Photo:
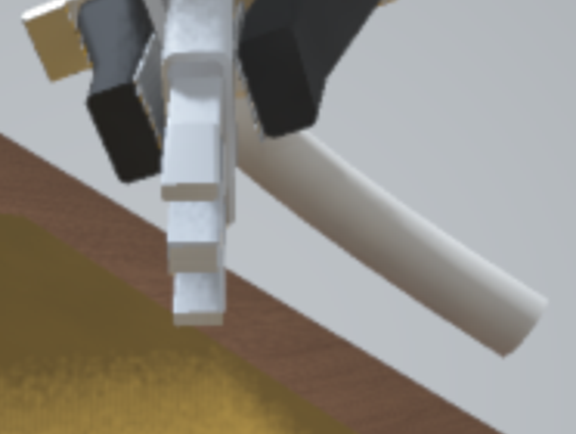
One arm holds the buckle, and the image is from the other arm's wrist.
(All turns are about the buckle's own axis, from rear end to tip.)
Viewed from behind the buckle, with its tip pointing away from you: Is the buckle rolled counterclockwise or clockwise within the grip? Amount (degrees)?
18° counterclockwise
